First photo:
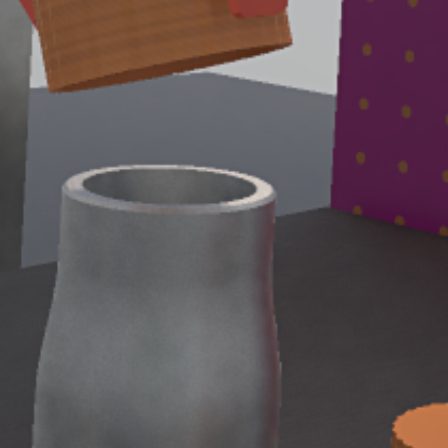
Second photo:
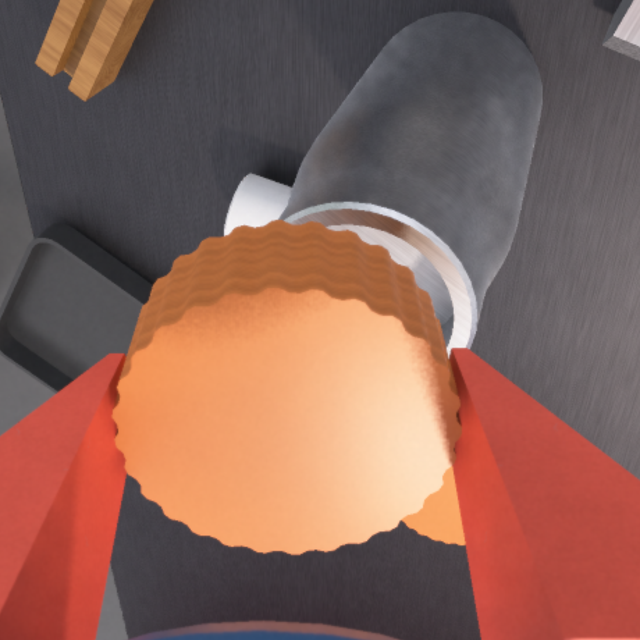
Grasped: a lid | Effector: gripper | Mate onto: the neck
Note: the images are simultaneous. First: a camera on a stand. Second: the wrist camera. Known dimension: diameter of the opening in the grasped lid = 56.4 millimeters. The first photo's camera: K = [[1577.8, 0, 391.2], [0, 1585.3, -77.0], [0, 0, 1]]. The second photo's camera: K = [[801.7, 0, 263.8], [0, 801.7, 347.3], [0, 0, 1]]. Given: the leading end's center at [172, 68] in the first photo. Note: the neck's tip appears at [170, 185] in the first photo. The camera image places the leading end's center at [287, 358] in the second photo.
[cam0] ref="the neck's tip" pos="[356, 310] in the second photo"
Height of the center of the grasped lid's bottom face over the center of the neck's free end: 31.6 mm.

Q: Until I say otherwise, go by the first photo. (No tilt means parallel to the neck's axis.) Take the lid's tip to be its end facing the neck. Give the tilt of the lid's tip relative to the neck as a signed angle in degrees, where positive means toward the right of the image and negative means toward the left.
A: +13.6°
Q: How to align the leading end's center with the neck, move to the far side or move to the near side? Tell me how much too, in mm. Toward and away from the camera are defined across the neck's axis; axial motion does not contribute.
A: Far side, 10 mm
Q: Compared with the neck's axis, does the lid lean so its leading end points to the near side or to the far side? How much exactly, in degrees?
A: Near side, 11.0°
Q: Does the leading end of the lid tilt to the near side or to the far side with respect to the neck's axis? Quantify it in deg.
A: Near side, 11.0°
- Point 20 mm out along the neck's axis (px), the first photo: [174, 108]
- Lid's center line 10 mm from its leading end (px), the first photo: [165, 29]
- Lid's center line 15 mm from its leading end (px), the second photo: [286, 405]
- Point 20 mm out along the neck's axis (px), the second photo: [334, 361]
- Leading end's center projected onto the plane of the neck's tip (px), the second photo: [330, 278]
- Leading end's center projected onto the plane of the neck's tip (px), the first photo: [165, 193]
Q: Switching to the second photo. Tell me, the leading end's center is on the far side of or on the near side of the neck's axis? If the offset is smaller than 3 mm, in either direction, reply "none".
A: Near side
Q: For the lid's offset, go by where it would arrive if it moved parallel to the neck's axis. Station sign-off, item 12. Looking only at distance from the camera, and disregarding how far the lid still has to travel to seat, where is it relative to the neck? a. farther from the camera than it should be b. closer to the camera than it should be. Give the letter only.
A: b
